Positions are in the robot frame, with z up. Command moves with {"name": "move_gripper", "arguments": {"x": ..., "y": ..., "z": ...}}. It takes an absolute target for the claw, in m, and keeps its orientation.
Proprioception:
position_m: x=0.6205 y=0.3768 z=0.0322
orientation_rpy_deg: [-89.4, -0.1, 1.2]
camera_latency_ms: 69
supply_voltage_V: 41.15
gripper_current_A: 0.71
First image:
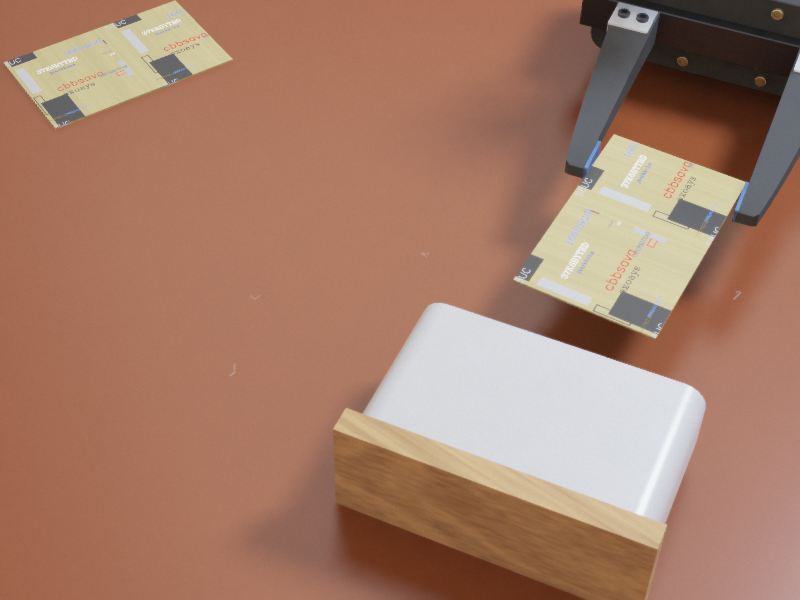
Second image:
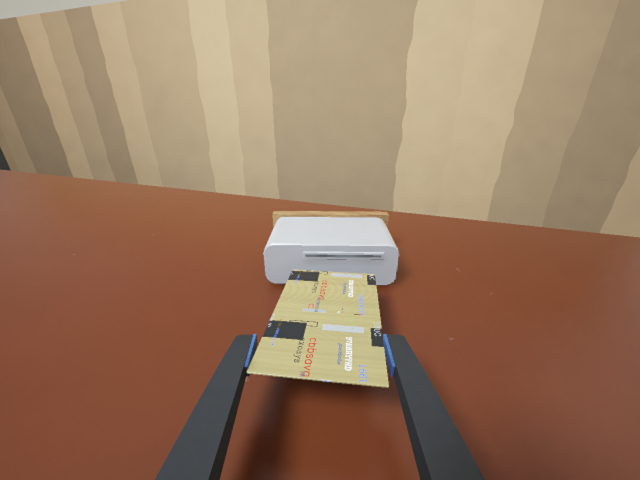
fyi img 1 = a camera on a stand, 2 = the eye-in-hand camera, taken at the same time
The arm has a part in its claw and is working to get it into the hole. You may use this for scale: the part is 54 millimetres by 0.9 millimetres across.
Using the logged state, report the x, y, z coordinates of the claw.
x=0.6205 y=0.3768 z=0.0322
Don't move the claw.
{"name": "move_gripper", "arguments": {"x": 0.6205, "y": 0.3768, "z": 0.0322}}
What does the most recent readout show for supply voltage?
41.15 V
